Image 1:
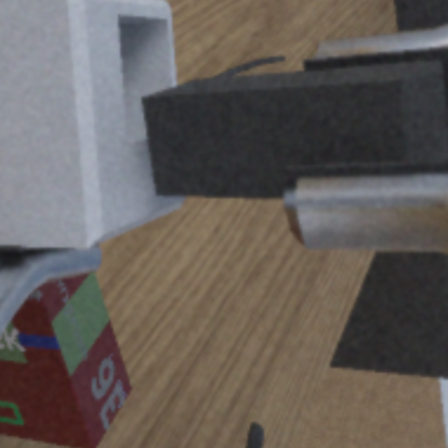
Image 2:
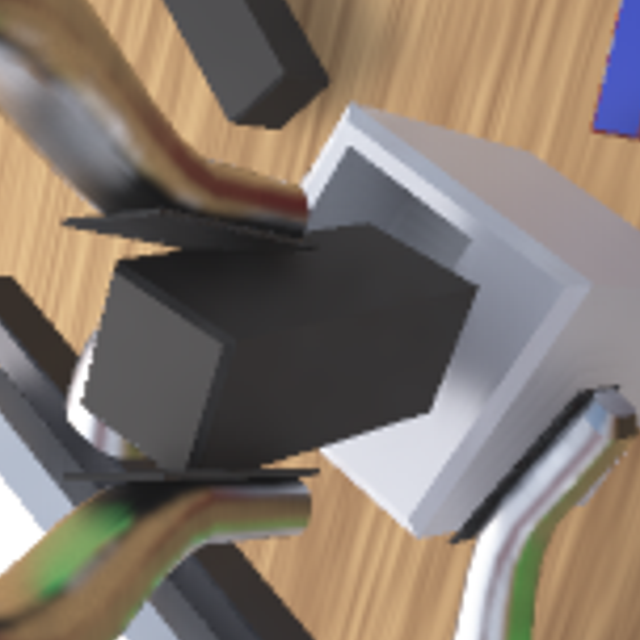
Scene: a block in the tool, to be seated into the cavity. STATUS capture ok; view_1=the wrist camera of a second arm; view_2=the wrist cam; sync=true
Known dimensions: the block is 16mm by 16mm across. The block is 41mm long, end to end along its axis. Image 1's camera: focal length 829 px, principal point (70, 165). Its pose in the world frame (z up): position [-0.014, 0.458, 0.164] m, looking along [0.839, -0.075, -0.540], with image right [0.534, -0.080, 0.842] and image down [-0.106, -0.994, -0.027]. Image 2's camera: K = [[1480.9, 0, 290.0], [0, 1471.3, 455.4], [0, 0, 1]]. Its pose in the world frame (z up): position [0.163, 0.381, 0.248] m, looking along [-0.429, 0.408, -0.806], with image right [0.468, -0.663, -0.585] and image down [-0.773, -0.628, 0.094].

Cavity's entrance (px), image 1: (148, 77)
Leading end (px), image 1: (172, 135)
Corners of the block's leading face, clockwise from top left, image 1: (141, 101), (189, 84), (200, 167), (154, 190)
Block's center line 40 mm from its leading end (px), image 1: (424, 128)
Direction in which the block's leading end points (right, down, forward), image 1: [-0.76, 0.00, 0.65]
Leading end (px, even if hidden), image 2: (403, 316)
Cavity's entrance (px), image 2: (364, 263)
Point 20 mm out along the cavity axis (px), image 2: (267, 253)
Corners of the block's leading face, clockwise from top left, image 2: (375, 230), (475, 289), (431, 402), (337, 341)
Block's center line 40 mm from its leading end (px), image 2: (153, 374)
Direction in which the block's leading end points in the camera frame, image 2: [0.64, -0.21, 0.74]
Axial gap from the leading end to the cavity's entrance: 3.9 mm
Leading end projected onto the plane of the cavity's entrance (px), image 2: (420, 317)
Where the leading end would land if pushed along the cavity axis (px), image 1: (150, 136)

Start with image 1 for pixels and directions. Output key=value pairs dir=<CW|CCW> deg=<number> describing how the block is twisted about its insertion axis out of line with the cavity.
dir=CCW deg=8

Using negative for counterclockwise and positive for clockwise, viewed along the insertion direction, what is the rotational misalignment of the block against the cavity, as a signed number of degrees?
-8°

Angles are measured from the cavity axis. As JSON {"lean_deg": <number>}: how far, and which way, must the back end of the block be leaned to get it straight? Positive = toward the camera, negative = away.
{"lean_deg": -11}

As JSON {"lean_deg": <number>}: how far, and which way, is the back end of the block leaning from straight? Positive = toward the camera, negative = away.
{"lean_deg": 11}

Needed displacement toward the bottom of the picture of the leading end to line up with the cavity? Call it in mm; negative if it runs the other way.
-9.8

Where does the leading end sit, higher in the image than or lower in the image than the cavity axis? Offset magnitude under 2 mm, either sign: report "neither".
Lower

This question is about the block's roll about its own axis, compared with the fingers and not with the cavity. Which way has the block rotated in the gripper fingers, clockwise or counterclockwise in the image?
Clockwise

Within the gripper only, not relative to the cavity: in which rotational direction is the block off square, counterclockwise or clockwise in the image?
Clockwise

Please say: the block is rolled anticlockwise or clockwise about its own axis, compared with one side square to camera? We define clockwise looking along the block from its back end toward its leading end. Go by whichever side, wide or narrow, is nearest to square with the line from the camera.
Anticlockwise

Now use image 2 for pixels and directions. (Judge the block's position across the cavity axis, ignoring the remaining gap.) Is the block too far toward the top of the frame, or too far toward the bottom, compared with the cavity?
Too far toward the bottom

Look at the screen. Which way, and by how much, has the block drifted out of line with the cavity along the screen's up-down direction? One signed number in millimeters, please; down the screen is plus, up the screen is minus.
+5.7 mm
